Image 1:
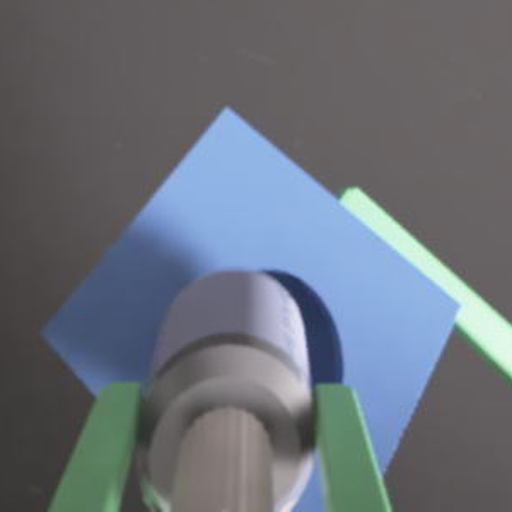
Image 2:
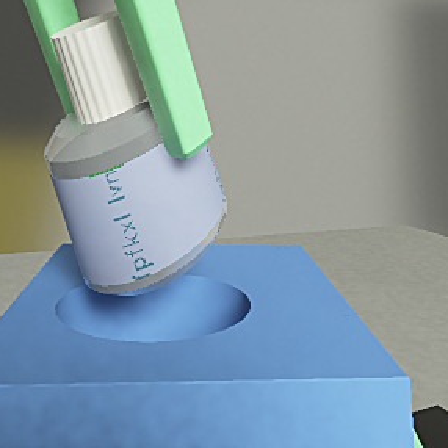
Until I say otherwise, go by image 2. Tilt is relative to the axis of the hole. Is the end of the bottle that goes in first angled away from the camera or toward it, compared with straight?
away
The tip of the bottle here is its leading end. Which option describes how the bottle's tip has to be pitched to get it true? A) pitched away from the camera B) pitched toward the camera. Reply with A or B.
B
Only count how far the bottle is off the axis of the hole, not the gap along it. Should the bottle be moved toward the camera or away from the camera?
toward the camera
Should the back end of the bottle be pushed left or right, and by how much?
Right, 23°
